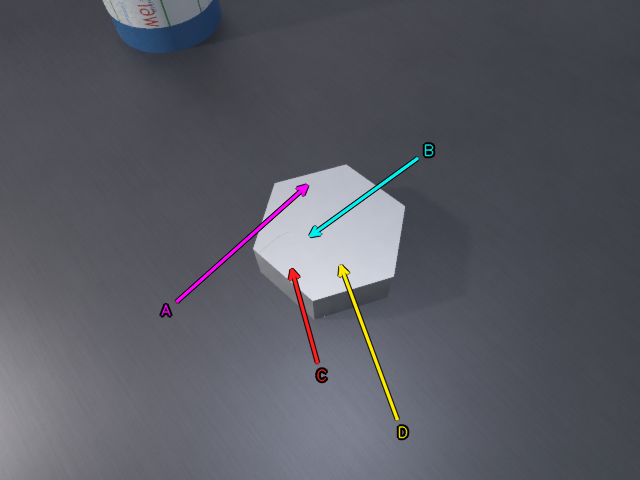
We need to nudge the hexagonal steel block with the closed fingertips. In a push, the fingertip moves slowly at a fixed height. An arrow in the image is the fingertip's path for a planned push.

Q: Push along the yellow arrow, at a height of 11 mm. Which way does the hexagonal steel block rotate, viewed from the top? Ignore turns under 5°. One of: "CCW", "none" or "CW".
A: none
